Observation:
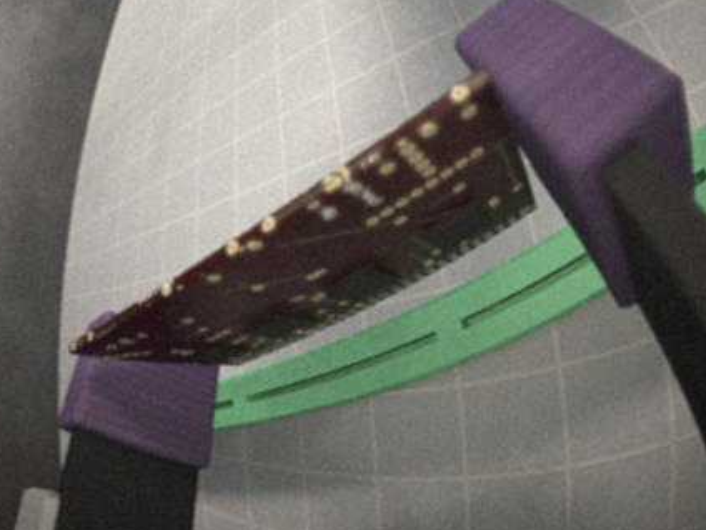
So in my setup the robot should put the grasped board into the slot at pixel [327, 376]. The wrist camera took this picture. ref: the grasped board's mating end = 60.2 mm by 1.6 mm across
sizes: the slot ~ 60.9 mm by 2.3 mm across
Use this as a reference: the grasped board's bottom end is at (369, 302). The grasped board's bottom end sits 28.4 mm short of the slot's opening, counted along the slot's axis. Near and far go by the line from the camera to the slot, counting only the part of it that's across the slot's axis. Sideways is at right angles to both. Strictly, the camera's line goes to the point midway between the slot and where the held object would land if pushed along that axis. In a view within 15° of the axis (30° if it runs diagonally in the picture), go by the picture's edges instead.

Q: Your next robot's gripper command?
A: Tilt the grasped board's back end 4° further from the camera, pivoting on its leading end. Turn it 3° clockwise, as seen from its back end. Move the grasped board 14.3 mm toward the bottom of the picture and 29.3 mm further from the camera. Then push it straight in.
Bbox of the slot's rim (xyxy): [246, 331, 437, 403]
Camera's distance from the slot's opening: 10.8 cm
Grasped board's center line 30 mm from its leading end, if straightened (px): (229, 285)
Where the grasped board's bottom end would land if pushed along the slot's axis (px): (432, 306)
